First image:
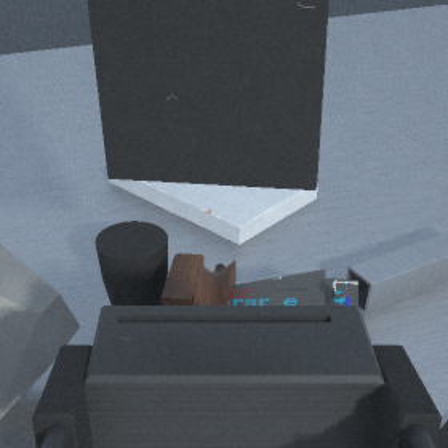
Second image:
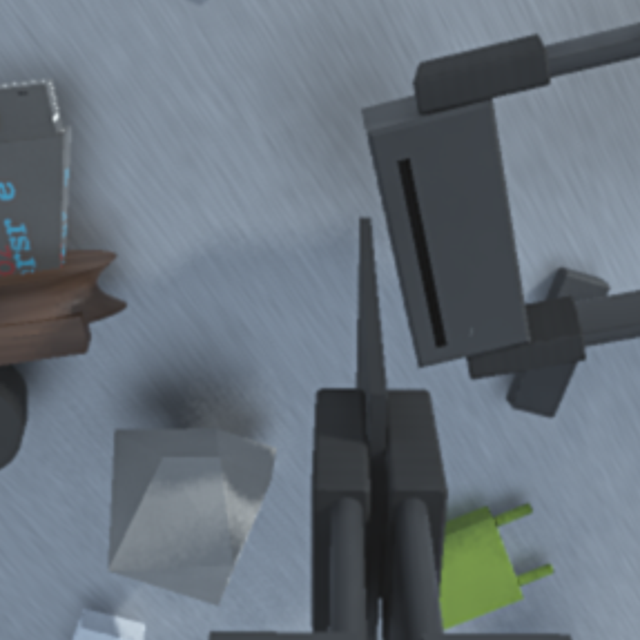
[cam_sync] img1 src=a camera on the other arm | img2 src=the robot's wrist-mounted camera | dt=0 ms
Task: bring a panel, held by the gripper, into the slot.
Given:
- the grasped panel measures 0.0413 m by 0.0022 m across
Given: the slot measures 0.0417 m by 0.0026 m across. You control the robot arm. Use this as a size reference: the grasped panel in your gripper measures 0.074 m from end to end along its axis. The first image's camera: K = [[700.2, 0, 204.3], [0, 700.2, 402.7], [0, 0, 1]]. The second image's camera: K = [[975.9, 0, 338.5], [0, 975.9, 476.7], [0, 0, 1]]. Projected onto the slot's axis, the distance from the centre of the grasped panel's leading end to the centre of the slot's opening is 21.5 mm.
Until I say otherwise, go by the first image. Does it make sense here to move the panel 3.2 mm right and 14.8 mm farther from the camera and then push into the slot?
No. That move goes the wrong way. Turn the panel 14.2° counterclockwise, as seen from its back end. Move the panel 3.2 mm right and 14.8 mm closer to the camera. Then slide it straight in.
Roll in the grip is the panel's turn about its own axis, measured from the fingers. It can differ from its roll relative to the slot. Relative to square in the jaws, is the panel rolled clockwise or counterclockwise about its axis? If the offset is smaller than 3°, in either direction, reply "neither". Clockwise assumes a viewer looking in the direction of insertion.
neither
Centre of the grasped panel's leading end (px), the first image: (209, 183)
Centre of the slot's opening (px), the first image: (224, 318)
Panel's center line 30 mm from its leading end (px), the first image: (204, 7)
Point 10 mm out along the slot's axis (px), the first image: (225, 273)
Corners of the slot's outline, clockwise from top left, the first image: (119, 315), (329, 315), (331, 322), (117, 322)
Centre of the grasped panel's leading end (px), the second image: (362, 321)
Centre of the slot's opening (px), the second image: (423, 257)
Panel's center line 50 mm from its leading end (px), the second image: (369, 446)
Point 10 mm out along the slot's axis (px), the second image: (428, 271)
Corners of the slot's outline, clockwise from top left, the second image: (397, 161), (409, 157), (447, 345), (436, 348)
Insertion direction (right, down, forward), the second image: [-0.02, -0.48, 0.88]
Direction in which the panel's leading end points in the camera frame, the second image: [0.00, -0.52, 0.86]
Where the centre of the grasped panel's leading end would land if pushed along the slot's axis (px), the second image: (358, 287)
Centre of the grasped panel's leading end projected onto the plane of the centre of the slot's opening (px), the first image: (209, 281)
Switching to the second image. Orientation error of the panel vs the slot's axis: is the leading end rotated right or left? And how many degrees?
Right, 1.7°
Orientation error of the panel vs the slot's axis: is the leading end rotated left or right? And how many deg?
Right, 1.7°
